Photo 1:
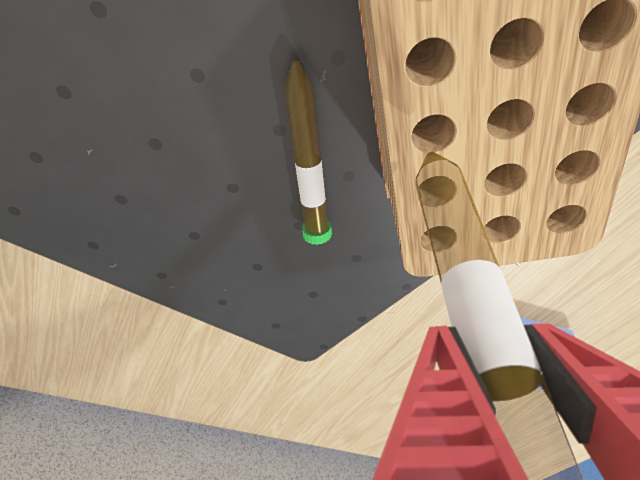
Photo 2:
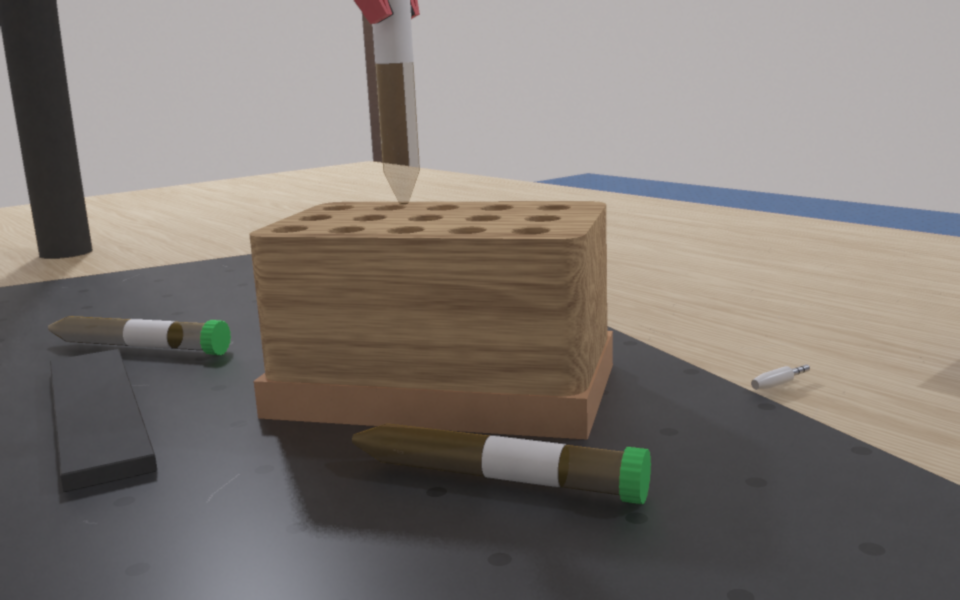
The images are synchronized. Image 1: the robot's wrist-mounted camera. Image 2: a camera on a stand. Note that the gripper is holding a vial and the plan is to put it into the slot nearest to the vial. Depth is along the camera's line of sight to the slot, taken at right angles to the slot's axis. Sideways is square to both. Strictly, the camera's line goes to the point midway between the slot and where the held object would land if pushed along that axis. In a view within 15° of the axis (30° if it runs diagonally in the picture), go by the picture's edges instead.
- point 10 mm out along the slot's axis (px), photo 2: (404, 206)
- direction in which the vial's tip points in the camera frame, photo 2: [0.04, 0.96, 0.27]
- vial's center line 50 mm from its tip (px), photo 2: (395, 81)
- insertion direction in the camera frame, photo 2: [0.05, 0.96, 0.26]
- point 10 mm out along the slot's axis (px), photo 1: (439, 149)
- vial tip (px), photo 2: (403, 203)
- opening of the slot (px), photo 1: (433, 134)
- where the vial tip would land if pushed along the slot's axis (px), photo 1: (425, 138)
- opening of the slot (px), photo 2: (405, 229)
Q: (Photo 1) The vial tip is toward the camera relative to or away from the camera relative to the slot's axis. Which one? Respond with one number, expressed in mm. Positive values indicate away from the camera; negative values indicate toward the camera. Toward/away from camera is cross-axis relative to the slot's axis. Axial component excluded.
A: +0.2
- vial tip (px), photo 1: (431, 156)
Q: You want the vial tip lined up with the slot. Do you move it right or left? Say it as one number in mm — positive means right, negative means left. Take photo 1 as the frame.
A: +3.2
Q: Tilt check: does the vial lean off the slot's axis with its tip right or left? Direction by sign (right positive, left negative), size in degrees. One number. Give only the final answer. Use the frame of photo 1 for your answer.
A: +1
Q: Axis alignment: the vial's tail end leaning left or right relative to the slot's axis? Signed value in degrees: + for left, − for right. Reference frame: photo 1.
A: +1
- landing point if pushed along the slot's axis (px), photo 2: (405, 231)
